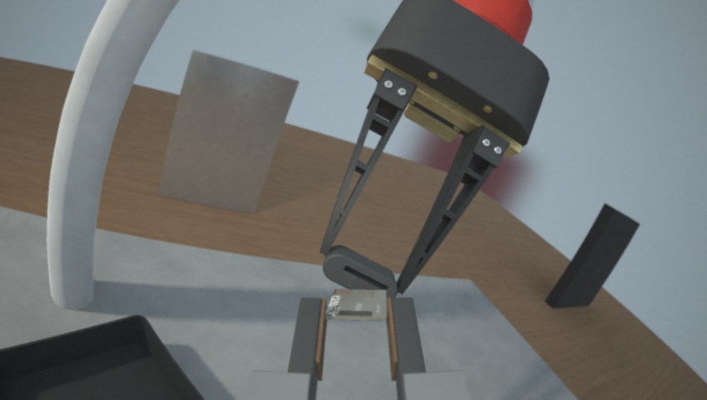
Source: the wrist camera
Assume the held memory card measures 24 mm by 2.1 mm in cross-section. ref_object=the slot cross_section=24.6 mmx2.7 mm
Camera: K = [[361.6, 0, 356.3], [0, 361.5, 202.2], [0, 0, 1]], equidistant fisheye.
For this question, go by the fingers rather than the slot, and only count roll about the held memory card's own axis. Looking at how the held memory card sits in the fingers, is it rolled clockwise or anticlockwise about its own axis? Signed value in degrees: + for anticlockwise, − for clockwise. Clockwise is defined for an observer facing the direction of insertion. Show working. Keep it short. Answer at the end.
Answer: Across its leading end, its midline runs from (335, 290) to (385, 292)
Square in the fingers, that would run from (335, 291) to (385, 291)
So it's rolled about 0°
So: 0

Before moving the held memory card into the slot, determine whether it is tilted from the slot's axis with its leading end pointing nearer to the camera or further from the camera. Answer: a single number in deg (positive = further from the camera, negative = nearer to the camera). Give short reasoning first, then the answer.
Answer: Leading end at (360, 291)
30 mm back along its center line: (356, 316)
If it were straight, that would be at (361, 322)
The difference has a component of 6.1 px nearer to the camera
At about 2.2 px/mm, that's 6.1 / 2.2 = 2.8 mm
Its back end leans asin(2.8 / 30) = 5° that way, so its leading end points further from the camera
So: 5

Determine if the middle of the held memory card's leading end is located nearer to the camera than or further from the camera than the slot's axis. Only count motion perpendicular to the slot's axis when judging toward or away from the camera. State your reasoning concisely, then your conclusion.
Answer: Leading end at (360, 291), slot at (366, 279)
Gap along the axis ≈ 11.3 mm
Pushed straight in, it lands at (360, 282)
Its miss has a component of 2.9 px further from the camera
Scale that way ≈ 1.84 px/mm
Offset = 2.9 / 1.84 = 1.6 mm
So: further

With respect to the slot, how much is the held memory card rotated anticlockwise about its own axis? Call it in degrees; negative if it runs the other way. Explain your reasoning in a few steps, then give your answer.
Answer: Across its leading end, its midline runs from (335, 290) to (385, 292)
Matched to the slot, that would run from (337, 279) to (382, 303)
So it's rolled about 29° anticlockwise
So: 29

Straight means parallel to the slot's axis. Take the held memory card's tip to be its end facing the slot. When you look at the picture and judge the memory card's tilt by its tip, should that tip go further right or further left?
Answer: The tip should go further left.

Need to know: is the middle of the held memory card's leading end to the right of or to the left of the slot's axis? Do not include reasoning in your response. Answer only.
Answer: left

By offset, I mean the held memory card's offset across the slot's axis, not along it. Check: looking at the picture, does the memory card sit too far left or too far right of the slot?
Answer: Too far left
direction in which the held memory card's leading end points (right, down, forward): [0.06, -0.09, 0.99]
